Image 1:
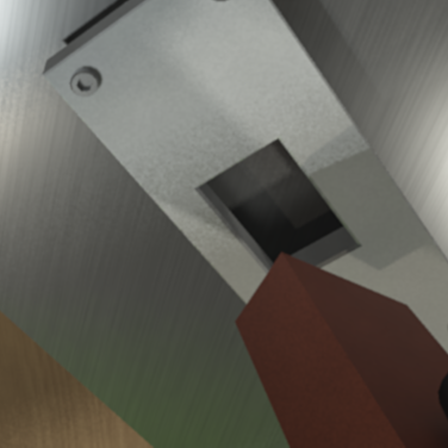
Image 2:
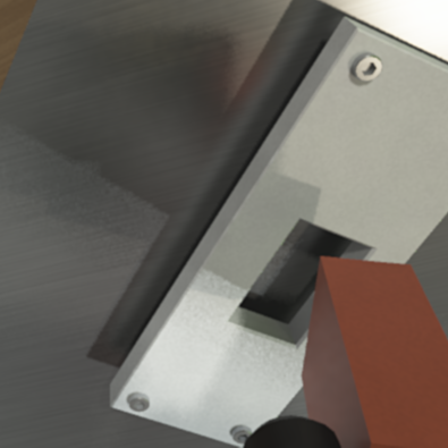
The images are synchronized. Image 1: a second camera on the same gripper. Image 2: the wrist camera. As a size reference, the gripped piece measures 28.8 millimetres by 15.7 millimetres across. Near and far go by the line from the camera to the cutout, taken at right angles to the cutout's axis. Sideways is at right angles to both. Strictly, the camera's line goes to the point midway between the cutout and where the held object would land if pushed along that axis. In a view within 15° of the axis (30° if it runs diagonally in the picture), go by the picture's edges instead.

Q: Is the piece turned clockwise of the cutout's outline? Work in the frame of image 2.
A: No.

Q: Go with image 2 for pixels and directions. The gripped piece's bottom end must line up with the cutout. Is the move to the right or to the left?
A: left

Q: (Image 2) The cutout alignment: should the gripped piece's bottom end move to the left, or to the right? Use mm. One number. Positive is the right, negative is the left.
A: -7

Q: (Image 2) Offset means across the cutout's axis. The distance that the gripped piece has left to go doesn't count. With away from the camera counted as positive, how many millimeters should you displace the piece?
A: 5 mm

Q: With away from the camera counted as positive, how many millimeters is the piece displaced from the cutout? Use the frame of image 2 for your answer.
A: -5 mm

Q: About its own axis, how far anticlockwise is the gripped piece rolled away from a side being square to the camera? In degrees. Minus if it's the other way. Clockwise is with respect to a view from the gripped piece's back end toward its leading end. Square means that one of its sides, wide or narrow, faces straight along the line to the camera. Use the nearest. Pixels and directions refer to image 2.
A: -22

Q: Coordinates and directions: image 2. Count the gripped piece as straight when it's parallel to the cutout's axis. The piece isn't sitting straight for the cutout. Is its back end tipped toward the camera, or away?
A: Toward

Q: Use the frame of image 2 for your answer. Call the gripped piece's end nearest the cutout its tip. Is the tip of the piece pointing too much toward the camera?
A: No

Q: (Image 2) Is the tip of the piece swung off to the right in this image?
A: Yes.

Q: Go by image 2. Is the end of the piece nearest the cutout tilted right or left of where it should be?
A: right
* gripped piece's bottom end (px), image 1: (322, 313)
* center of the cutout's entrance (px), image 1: (280, 217)
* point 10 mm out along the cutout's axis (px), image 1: (291, 249)
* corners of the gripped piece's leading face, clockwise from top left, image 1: (281, 252), (407, 304), (359, 368), (234, 321)
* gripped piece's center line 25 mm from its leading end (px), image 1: (393, 424)
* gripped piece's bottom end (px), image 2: (352, 323)
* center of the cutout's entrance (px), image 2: (298, 287)
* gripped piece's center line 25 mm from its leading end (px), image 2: (386, 432)
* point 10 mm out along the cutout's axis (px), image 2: (311, 320)
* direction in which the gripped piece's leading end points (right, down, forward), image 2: [0.15, -0.38, 0.91]
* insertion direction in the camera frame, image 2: [0.00, -0.45, 0.89]
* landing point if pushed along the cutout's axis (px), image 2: (323, 260)
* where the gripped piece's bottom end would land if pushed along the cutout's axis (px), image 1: (298, 247)

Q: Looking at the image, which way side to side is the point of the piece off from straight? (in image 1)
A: Left

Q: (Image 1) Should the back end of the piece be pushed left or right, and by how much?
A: Left, 9°
